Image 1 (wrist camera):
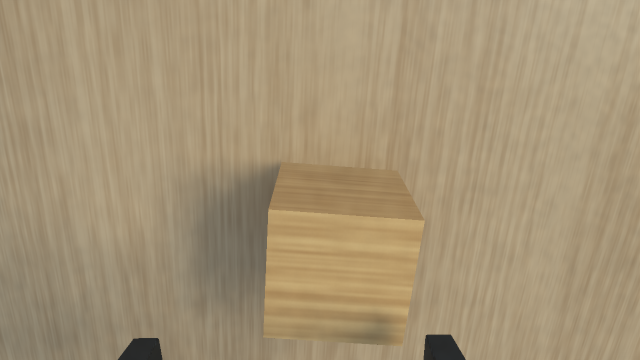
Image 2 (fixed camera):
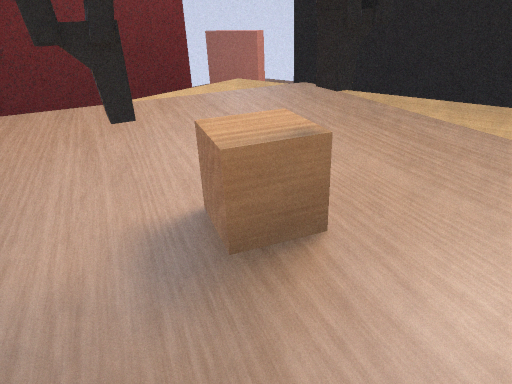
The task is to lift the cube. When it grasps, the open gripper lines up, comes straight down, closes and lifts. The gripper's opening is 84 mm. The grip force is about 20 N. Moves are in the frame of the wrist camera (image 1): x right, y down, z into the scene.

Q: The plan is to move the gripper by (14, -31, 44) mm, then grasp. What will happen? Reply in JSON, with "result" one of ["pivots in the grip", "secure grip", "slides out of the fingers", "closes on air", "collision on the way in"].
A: {"result": "secure grip"}
